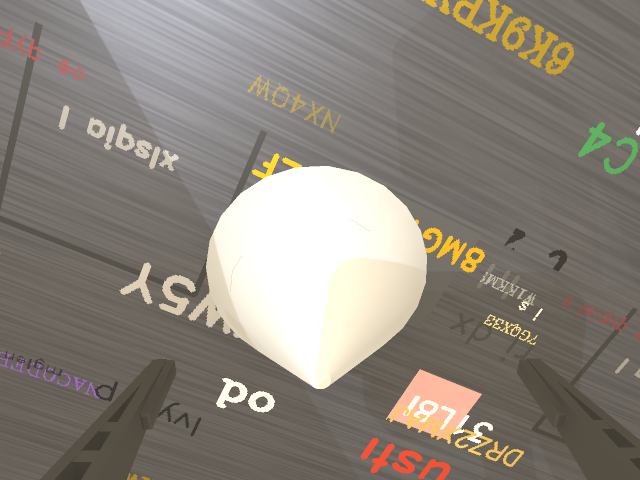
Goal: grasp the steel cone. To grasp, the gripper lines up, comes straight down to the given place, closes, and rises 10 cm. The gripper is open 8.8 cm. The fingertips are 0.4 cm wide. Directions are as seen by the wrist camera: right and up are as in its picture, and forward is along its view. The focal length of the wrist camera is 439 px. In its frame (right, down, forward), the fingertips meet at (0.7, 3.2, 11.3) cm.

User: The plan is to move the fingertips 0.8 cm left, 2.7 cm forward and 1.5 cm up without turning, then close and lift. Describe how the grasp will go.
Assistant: It slips out of the fingers as they lift.
